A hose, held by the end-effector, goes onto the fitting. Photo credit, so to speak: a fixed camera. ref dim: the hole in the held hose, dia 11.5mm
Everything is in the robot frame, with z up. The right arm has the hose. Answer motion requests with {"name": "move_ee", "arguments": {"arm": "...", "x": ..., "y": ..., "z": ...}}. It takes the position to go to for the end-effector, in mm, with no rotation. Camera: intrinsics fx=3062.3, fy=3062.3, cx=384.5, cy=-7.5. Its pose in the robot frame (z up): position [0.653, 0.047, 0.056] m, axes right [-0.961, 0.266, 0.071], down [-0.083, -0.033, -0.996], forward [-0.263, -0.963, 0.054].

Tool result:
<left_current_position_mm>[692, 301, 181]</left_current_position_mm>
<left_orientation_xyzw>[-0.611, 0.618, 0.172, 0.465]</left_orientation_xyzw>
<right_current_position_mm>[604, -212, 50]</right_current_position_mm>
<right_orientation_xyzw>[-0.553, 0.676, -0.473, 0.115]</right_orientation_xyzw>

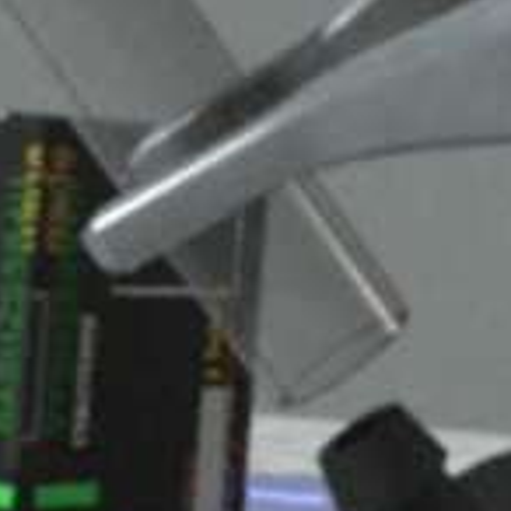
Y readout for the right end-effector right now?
-212
